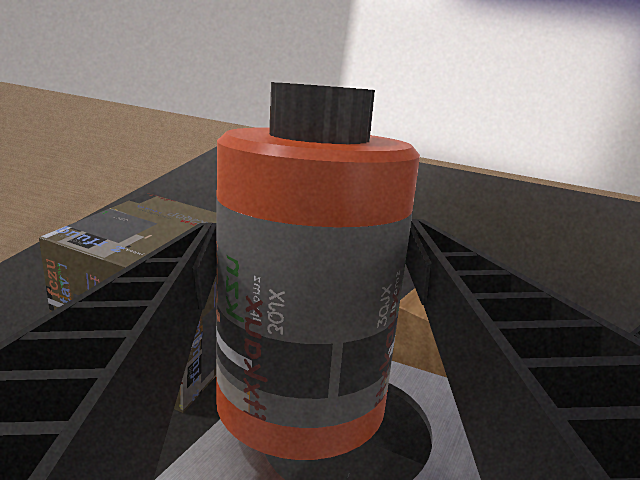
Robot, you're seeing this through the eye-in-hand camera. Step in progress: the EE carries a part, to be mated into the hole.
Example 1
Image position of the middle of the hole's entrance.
(345, 426)
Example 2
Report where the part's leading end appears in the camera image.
(301, 401)
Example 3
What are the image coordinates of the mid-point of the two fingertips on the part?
(311, 239)
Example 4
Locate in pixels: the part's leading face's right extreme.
(376, 406)
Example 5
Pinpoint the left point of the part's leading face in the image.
(225, 397)
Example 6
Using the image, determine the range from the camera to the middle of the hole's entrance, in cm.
14.9 cm
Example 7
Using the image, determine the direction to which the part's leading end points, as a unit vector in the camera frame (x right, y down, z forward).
[-0.07, 0.95, 0.31]
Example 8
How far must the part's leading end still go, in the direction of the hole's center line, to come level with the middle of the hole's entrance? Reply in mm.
7.7 mm
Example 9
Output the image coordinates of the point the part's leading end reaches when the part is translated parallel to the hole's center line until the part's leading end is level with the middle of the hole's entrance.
(301, 422)
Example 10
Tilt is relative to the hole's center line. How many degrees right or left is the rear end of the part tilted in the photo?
5° right.
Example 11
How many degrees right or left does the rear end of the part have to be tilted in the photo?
5° left.
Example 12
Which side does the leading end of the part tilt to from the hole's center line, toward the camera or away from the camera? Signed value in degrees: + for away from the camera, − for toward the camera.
-2
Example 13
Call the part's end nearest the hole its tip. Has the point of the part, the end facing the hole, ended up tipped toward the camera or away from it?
Toward the camera
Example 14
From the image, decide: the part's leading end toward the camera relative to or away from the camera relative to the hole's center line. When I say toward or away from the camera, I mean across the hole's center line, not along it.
away
